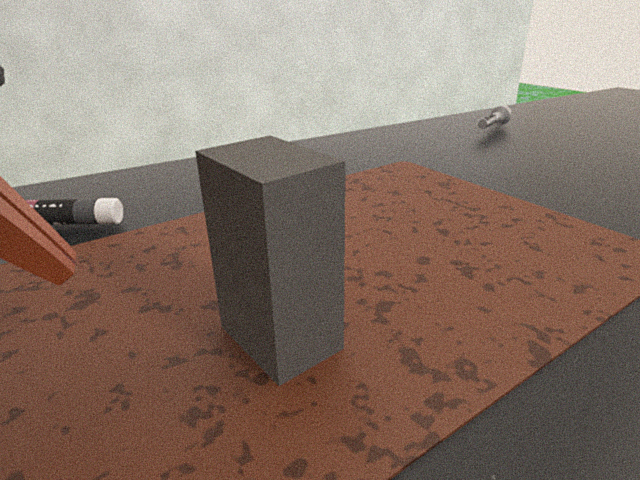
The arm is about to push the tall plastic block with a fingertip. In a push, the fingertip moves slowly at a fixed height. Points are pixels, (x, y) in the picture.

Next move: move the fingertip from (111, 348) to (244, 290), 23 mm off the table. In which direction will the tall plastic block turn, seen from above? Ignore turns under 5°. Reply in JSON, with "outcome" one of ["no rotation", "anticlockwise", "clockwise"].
{"outcome": "clockwise"}

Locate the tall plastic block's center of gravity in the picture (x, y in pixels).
(274, 256)
